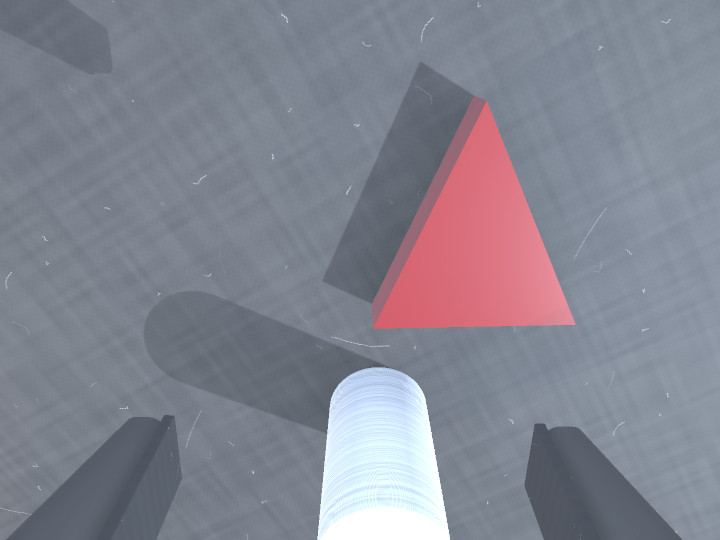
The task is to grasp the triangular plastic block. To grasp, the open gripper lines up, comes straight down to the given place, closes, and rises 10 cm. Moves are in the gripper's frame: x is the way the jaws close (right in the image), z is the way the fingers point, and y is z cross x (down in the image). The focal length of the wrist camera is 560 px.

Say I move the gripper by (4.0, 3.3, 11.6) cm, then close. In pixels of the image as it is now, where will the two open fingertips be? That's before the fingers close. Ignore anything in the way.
(382, 319) and (538, 323)

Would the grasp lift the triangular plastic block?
No

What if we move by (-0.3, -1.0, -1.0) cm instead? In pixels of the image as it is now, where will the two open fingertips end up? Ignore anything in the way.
(129, 435) and (534, 444)

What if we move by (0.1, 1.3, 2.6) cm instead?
(223, 415) and (491, 421)

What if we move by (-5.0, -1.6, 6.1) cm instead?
(56, 238) and (286, 244)

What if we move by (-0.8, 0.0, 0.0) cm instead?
(132, 445) and (481, 453)
